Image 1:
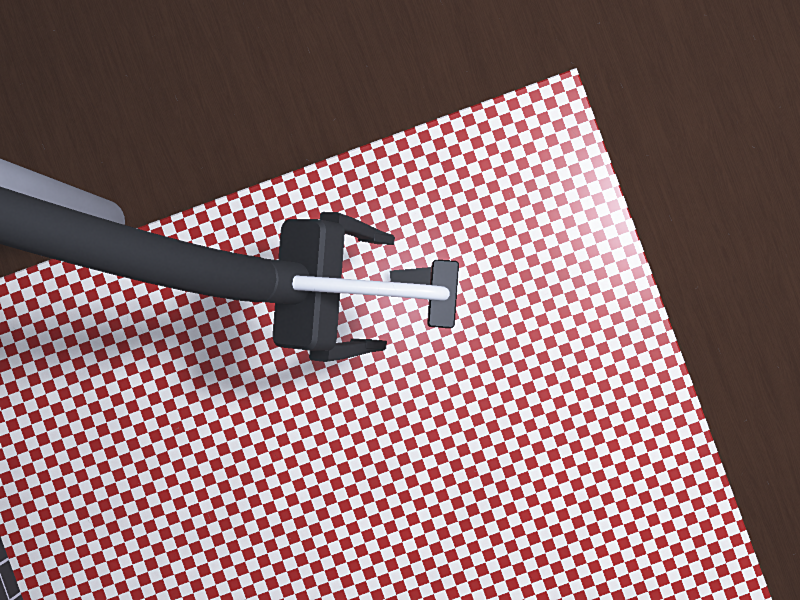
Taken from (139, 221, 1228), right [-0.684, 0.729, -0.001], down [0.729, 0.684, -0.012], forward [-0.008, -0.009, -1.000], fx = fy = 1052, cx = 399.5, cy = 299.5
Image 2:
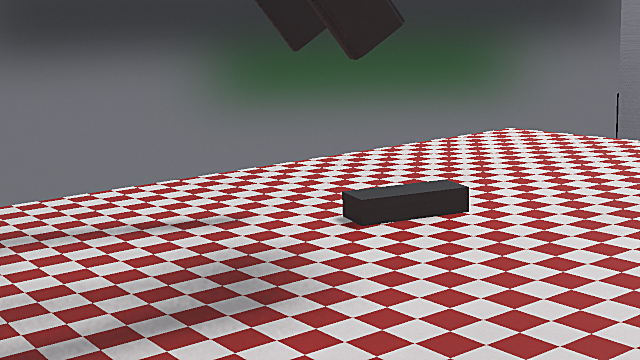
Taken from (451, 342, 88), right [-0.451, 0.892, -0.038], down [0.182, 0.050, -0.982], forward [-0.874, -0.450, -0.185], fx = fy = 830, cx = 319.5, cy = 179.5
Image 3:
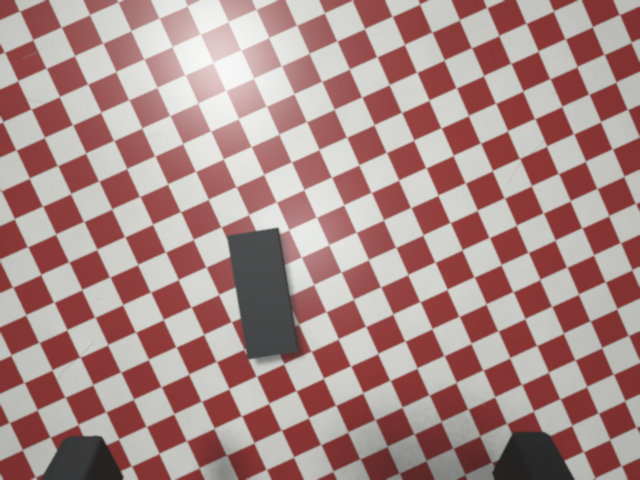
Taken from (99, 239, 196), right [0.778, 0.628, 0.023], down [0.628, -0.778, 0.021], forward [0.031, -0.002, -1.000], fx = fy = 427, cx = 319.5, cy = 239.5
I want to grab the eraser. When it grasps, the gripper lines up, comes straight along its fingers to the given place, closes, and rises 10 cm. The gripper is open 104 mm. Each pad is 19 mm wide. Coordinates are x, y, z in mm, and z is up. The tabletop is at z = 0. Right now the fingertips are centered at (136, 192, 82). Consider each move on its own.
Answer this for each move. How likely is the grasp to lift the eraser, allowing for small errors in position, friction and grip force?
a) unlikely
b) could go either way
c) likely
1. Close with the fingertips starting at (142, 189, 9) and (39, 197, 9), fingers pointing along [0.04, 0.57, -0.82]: a
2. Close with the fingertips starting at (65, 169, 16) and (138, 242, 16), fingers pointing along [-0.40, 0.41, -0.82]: b
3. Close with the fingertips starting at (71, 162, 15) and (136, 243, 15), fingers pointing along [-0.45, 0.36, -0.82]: c
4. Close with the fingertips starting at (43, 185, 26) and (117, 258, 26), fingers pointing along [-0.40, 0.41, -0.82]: a
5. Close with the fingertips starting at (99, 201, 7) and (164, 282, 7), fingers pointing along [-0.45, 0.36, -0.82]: a
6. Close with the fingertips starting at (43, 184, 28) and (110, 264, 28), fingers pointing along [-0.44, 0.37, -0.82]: a
